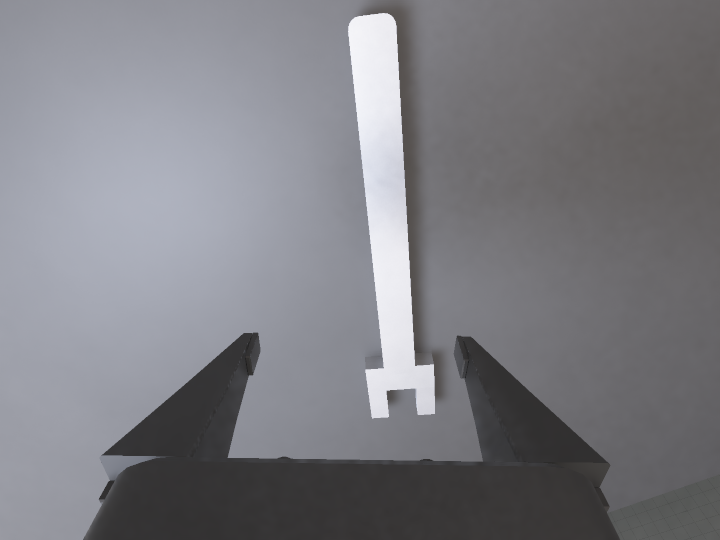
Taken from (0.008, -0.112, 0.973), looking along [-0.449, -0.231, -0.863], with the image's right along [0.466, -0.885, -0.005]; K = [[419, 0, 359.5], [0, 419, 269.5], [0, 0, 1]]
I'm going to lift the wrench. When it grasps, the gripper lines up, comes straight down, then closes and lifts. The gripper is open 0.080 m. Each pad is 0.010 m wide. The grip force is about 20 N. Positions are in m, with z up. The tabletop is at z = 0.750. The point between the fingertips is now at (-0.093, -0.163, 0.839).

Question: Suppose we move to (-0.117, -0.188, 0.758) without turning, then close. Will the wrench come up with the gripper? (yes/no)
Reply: yes

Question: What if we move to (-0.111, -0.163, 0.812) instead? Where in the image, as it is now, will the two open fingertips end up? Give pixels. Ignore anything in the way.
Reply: (258, 330) and (422, 333)

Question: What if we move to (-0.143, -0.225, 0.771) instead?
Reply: (345, 361) and (471, 363)

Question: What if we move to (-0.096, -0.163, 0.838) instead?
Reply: (257, 345) and (449, 348)

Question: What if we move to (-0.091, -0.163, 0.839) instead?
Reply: (261, 338) and (457, 341)
